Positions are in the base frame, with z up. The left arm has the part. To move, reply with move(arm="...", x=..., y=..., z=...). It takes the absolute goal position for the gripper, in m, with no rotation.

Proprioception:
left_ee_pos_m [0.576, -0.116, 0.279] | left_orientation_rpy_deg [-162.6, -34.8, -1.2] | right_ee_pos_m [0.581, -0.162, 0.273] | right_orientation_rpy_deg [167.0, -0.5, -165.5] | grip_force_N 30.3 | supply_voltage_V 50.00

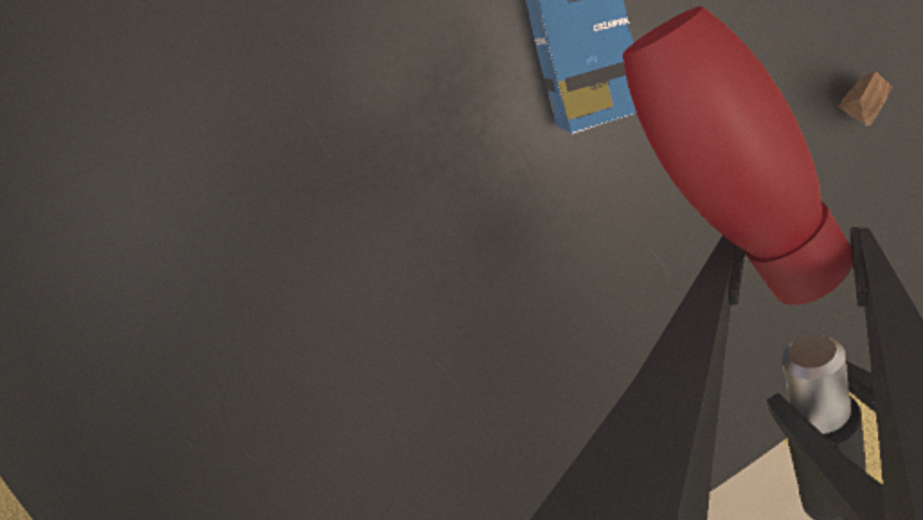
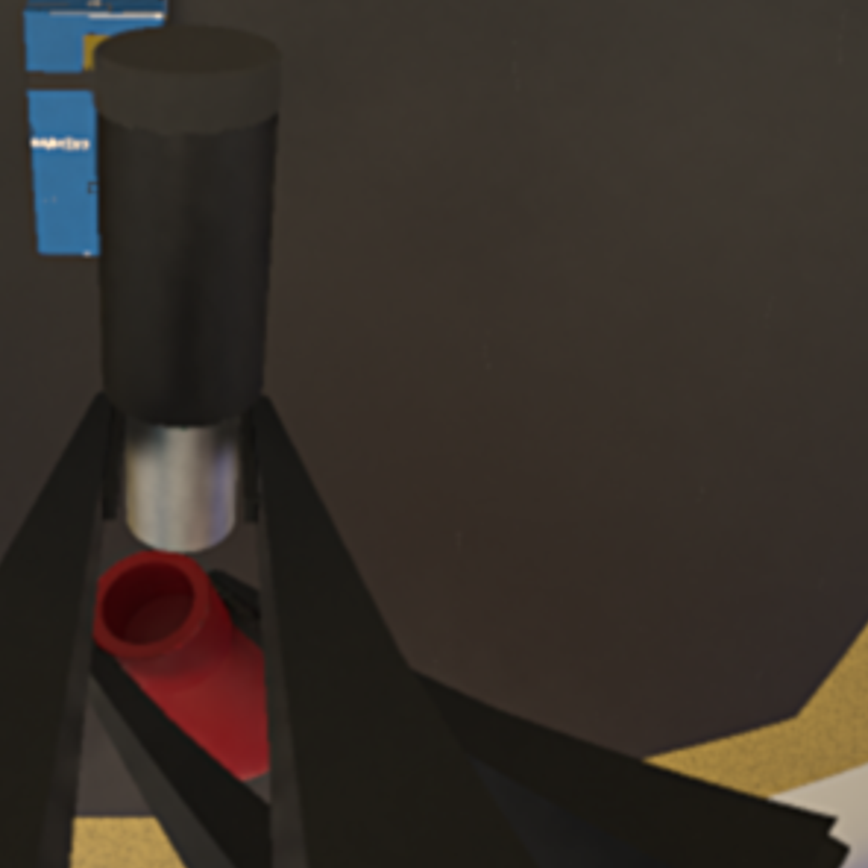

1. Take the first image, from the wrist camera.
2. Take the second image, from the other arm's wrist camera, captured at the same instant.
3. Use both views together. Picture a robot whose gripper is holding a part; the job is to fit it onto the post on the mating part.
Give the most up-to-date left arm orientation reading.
[-162.6, -34.8, -1.2]
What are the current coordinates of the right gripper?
[0.581, -0.162, 0.273]
